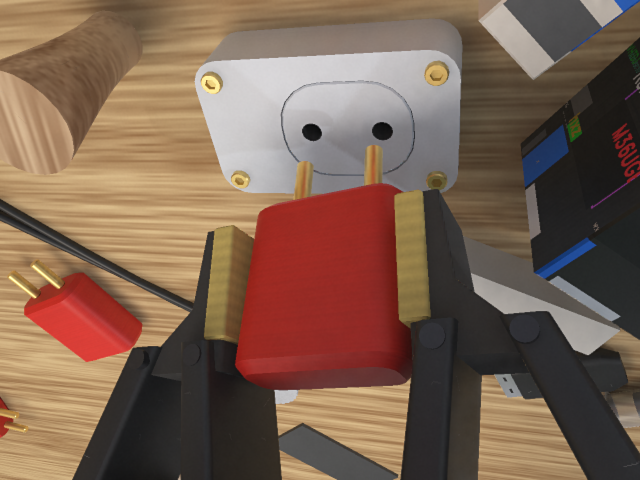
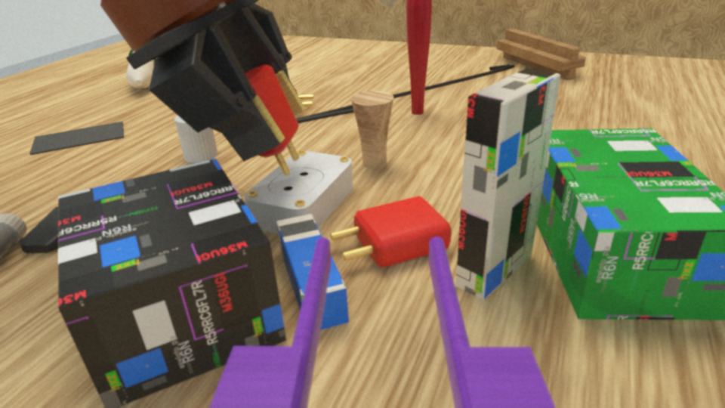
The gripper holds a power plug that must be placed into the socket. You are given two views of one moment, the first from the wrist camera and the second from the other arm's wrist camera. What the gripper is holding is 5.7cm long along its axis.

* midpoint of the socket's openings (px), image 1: [346, 131]
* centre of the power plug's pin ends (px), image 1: [338, 157]
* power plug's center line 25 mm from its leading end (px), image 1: [332, 242]
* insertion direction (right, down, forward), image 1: [0.21, -0.67, 0.71]
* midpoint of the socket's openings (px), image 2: [296, 181]
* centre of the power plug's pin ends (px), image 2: [292, 166]
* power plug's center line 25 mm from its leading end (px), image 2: [273, 129]
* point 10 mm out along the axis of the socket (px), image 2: [294, 166]
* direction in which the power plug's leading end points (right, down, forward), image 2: [0.36, 0.82, 0.44]
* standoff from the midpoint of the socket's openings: 8.9 mm
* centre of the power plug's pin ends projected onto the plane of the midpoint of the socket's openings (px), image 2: [293, 180]
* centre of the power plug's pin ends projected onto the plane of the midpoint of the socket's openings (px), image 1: [344, 138]

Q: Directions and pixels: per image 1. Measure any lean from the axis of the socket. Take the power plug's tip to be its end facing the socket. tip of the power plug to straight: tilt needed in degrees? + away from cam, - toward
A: +15°

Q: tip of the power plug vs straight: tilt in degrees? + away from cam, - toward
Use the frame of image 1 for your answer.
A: -15°

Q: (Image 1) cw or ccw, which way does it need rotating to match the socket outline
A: cw

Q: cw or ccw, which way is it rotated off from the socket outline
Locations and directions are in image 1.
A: ccw

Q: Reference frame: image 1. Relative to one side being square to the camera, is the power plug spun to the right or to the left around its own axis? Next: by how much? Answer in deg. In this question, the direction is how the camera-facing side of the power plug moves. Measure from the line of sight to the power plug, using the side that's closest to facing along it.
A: left, 26 degrees

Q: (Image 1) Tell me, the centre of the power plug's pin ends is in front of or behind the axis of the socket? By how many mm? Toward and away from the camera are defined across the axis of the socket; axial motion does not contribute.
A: behind, 2.1 mm

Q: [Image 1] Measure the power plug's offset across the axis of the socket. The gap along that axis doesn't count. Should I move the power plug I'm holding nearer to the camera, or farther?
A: I should move it nearer.
